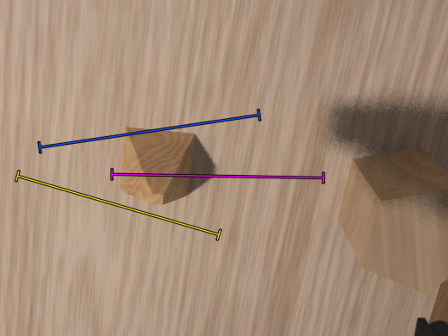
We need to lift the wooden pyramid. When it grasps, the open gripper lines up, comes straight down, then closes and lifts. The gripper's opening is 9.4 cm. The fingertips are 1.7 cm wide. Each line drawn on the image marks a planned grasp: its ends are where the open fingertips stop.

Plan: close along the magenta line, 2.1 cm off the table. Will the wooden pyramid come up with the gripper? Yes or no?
Yes
